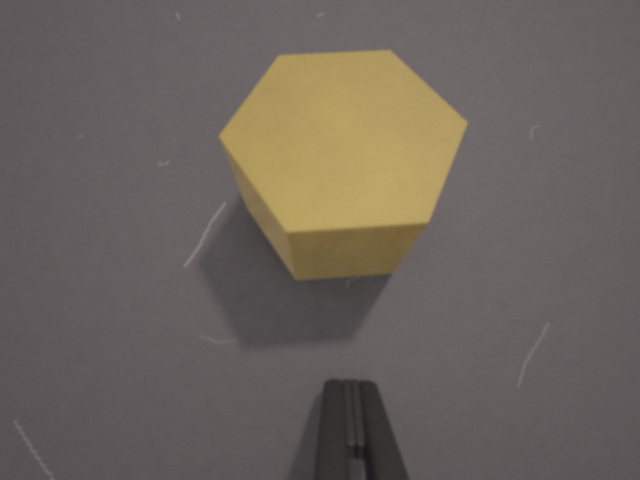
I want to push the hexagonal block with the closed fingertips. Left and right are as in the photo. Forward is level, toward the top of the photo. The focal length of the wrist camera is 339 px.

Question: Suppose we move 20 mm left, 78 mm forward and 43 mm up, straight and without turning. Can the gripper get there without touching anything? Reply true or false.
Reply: false
